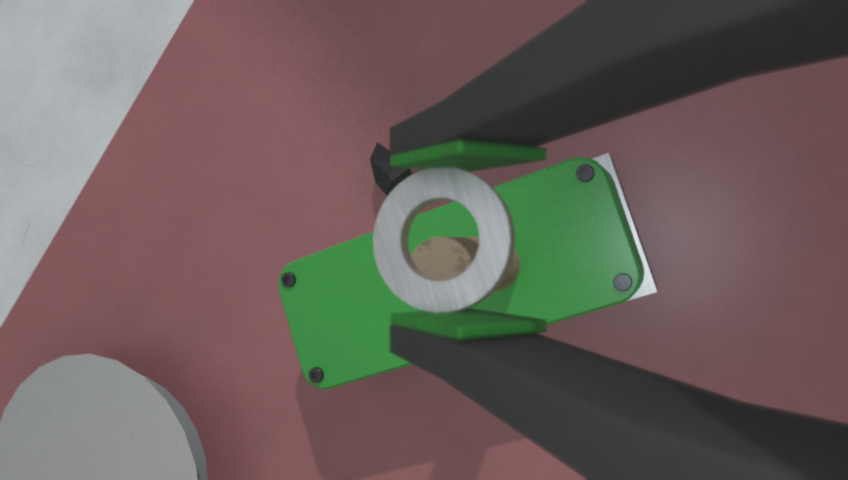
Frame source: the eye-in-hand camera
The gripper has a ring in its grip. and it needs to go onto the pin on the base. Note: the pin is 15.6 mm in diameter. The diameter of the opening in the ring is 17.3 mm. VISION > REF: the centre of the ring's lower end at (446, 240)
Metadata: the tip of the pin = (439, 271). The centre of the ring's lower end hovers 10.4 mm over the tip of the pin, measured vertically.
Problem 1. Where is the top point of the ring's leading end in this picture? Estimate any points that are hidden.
(442, 170)
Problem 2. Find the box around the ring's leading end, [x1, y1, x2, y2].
[382, 170, 515, 311]
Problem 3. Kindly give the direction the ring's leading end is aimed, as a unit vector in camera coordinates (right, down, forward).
[0.36, 0.06, 0.93]
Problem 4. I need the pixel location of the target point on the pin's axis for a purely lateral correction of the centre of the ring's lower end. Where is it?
(424, 273)
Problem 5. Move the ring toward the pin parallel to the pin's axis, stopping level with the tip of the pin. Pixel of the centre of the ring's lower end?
(460, 240)
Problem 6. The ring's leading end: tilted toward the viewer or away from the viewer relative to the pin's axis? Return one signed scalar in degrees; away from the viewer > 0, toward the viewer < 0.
-1
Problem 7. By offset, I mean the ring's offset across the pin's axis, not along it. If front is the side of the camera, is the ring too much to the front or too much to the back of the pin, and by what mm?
Too much to the front, 5.4 mm.
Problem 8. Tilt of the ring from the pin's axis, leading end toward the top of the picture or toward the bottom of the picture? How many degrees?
down, 4°
